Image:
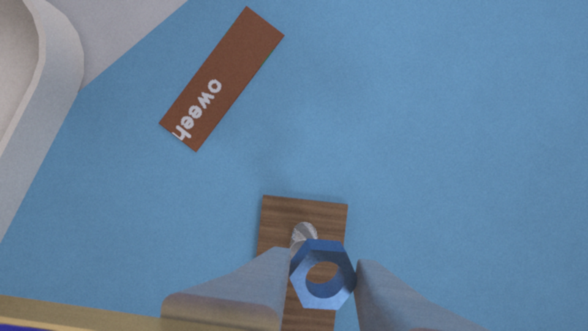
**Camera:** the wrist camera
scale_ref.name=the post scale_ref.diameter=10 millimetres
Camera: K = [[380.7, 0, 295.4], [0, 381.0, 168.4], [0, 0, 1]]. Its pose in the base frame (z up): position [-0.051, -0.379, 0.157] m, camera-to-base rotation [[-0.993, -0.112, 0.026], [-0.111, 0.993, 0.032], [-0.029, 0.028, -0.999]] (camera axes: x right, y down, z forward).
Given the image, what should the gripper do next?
Tilt the gripped item's tail end 7° left and 8° up in the image, pivoting on its leading end. Move the gripped item 4.6 mm left. Then slide it straight on.
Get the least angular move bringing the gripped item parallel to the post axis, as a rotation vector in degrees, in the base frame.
[7, 8, 0]
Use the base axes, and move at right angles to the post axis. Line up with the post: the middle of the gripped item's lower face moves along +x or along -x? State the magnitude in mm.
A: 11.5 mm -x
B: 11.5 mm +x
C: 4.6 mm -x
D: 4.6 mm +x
D
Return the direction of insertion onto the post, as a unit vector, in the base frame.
[0.00, 0.00, -1.00]
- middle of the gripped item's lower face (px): [319, 266]
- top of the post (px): [303, 254]
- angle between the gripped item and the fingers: 8°
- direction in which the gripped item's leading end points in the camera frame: [-0.09, -0.16, 0.98]
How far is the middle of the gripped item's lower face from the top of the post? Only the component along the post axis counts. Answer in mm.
Unclear from nearly end-on: roughly 3 to 16 mm. A side view would settle it.
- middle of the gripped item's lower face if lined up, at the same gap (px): [303, 266]
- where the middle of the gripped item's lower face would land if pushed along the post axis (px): [318, 254]
